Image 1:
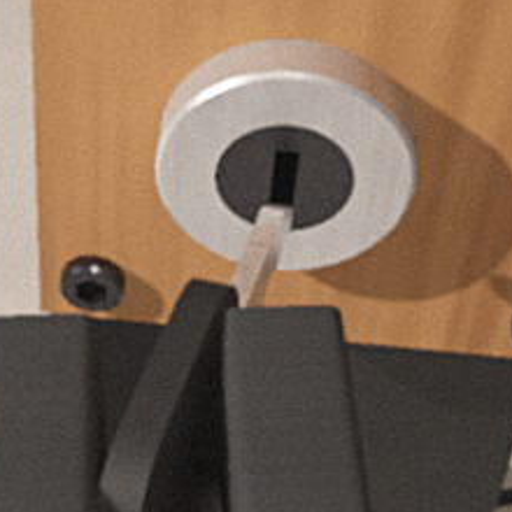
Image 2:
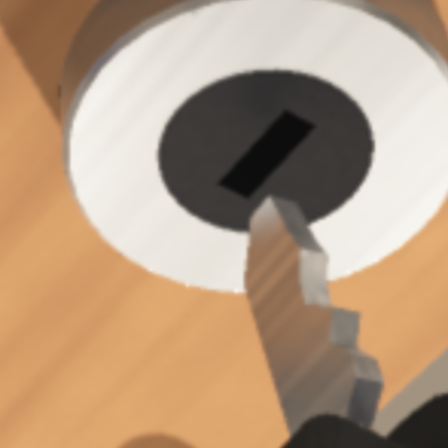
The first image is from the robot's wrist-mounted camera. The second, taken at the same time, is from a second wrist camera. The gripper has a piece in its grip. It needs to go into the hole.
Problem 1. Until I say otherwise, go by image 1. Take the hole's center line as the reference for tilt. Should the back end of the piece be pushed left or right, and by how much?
Right, 12°
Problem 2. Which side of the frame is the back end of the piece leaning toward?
Left
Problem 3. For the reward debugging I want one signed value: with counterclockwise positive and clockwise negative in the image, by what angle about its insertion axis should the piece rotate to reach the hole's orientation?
-3°
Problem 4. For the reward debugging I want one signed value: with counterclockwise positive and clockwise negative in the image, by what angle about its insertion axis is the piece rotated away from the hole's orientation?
3°
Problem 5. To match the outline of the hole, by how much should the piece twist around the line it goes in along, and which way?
Clockwise, 3°.
